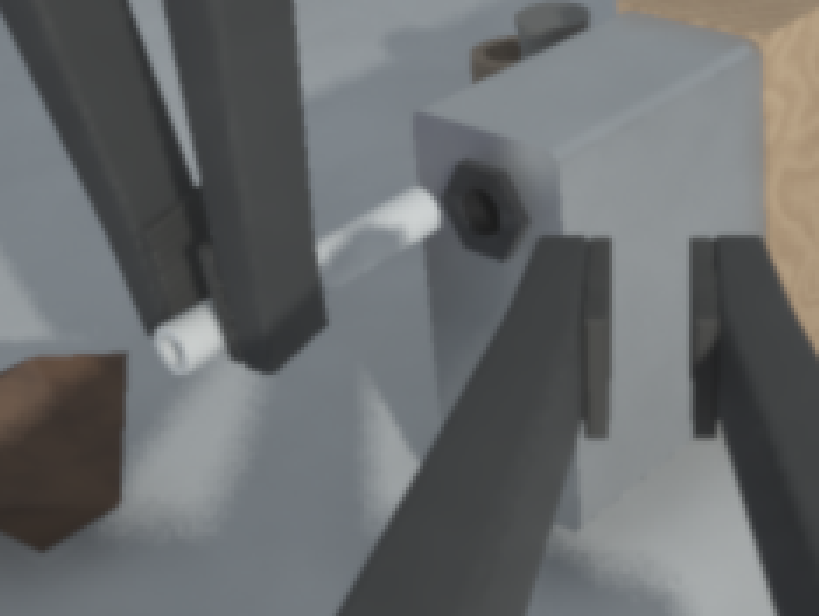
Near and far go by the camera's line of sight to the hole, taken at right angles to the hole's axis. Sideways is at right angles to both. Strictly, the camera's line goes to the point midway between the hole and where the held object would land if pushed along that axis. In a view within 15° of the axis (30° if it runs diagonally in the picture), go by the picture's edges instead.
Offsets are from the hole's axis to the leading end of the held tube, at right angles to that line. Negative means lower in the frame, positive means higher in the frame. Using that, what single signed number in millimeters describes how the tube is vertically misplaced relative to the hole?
+4.8 mm
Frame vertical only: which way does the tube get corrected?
Toward the bottom
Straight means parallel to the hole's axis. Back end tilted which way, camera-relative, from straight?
Away from the camera.
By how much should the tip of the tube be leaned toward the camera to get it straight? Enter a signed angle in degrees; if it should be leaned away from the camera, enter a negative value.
-2°
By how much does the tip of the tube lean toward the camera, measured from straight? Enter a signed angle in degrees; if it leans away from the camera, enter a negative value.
2°
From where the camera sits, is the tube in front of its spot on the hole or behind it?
behind
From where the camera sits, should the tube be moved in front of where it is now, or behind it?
in front
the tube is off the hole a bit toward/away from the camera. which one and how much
away, 3.2 mm
